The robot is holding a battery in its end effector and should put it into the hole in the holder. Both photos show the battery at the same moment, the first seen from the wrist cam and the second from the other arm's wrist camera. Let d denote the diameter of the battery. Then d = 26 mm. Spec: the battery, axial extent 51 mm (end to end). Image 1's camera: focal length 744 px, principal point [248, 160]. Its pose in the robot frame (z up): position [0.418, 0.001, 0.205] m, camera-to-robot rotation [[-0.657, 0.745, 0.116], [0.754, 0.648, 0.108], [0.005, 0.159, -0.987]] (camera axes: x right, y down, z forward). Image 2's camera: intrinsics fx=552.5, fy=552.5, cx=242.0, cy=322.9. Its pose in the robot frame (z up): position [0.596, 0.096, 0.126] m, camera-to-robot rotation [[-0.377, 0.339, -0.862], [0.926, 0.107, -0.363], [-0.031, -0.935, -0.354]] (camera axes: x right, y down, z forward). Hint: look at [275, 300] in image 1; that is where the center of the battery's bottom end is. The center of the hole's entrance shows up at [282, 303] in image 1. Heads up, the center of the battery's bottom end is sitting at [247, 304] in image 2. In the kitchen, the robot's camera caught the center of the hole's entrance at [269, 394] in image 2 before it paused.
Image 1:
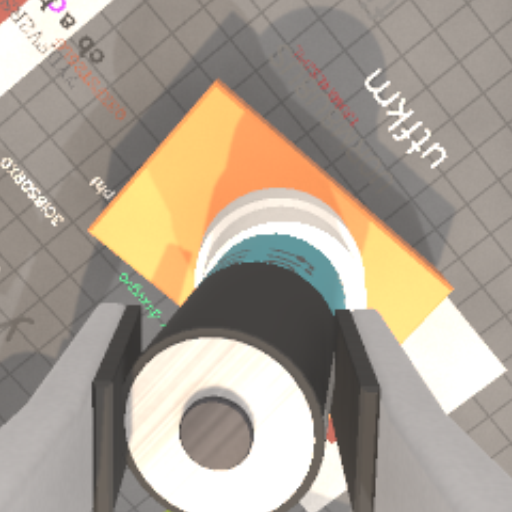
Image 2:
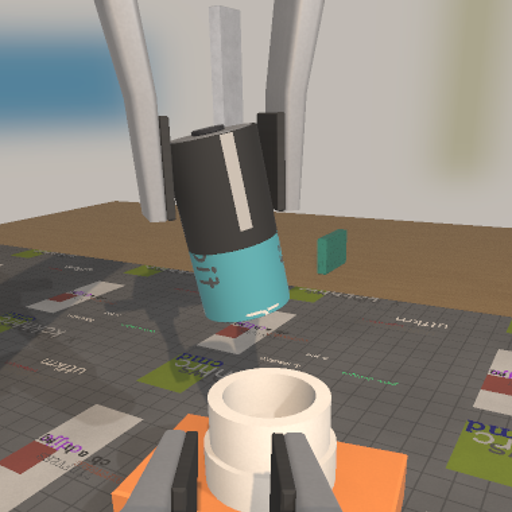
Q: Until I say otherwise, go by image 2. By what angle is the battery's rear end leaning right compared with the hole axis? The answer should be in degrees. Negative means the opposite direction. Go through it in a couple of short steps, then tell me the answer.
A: Tip at [247, 304]
50 mm back along its center line: [208, 132]
If it were straight, that would be at [242, 128]
The difference has a component of 33.5 px left
At about 3.74 px/mm, that's 33.5 / 3.74 = 9.0 mm
Its rear end leans asin(9.0 / 50) = 10° that way, so its tip points right
Final answer: -10
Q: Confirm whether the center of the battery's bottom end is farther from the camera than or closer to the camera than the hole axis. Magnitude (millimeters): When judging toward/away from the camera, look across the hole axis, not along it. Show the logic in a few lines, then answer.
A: Image 2: tip at [247, 304], hole at [269, 394]
Image 1: tip at [275, 300], hole at [282, 303]
Let g be the gap along the axis, d the offset away from image 2's camera, and s the offset to the right in image 2
s ≈ -5.9 mm
In image 2 it looks 26.6 mm out along the axis: 0.88 g + 0.47 d + 0.01 s = 26.6
In image 1 it looks -0.6 mm out along the axis: 0.34 g - 0.83 d + 0.44 s = -0.6
Solving: g = 25.9 mm, d = 8.2 mm
Final answer: 8.2 mm farther
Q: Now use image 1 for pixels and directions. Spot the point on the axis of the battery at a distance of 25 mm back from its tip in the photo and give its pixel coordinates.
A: [252, 351]
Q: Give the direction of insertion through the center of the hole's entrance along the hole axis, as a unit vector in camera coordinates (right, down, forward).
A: [-0.01, -0.16, 0.99]
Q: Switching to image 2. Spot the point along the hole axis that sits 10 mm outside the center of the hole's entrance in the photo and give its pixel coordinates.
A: [268, 364]
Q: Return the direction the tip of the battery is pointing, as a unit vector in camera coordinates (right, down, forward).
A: [0.21, 0.90, 0.38]
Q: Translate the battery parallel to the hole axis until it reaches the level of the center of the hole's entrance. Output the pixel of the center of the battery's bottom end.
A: [249, 382]
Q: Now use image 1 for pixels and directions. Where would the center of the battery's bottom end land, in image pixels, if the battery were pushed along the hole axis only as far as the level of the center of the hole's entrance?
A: [270, 260]
